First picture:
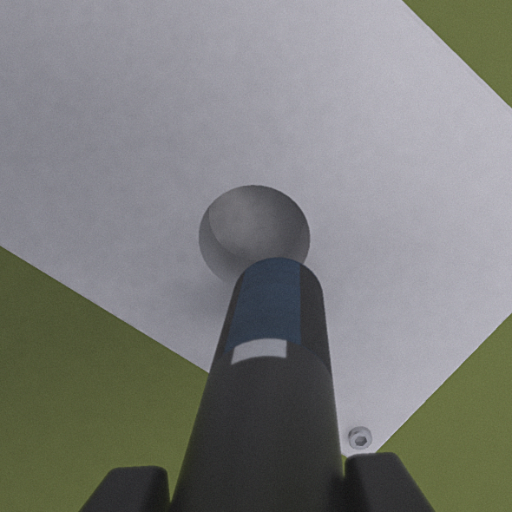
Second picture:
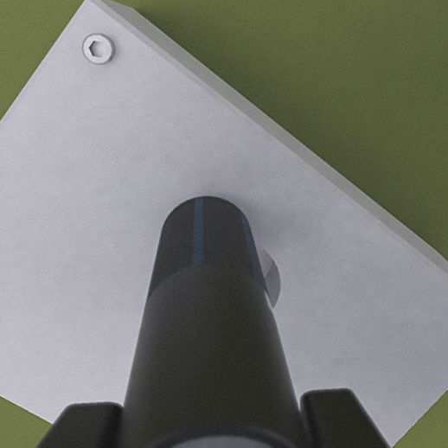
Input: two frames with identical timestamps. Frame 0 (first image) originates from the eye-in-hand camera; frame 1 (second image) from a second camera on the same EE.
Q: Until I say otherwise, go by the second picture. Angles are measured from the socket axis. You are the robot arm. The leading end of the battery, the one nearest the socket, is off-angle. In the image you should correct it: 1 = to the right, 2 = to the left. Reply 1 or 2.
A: 1

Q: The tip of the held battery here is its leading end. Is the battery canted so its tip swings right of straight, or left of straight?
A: Left

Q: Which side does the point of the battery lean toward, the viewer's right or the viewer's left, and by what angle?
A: The viewer's left, 3°

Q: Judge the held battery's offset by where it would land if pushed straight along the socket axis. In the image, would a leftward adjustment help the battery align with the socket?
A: No

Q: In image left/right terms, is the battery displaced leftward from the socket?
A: Yes

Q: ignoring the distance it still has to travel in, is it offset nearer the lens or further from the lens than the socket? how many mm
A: nearer the lens, 9.1 mm
